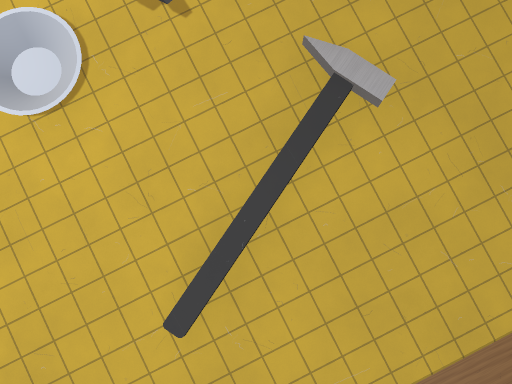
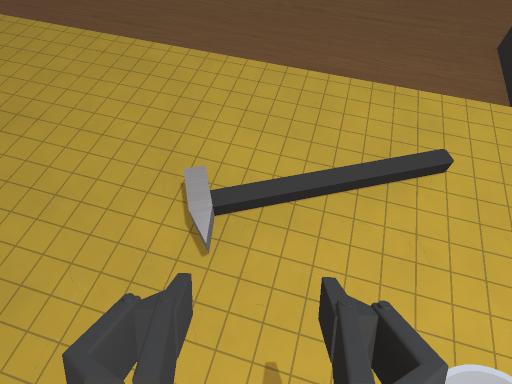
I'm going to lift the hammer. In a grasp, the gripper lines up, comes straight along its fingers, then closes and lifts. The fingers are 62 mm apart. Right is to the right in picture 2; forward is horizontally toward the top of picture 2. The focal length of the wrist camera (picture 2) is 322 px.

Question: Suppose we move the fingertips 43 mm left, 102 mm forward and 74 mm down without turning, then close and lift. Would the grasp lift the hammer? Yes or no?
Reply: Yes
